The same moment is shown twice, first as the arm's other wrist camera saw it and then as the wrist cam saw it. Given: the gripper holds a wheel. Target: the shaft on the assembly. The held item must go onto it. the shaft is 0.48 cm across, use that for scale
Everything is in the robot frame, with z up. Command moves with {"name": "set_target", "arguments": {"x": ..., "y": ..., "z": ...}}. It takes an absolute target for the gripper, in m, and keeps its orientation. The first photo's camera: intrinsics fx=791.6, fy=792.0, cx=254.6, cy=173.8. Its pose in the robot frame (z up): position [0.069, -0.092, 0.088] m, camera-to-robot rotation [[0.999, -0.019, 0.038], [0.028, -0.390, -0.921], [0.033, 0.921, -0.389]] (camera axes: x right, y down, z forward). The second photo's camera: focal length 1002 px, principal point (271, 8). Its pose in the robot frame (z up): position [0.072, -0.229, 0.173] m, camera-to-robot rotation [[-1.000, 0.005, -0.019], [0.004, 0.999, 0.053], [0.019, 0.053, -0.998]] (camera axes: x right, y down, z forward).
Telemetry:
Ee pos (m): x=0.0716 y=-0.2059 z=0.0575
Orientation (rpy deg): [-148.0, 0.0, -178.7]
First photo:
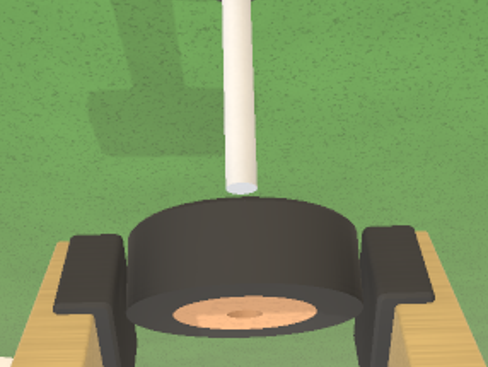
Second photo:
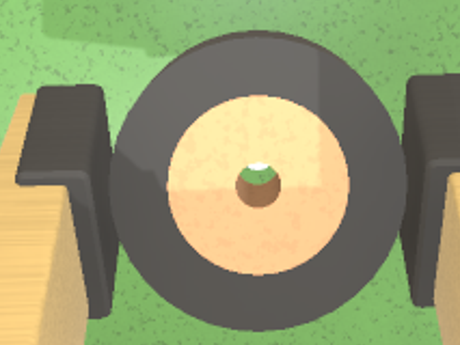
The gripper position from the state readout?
x=0.0716 y=-0.2059 z=0.0575

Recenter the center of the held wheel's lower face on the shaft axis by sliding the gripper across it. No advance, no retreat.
{"name": "set_target", "arguments": {"x": 0.0716, "y": -0.2059, "z": 0.0575}}
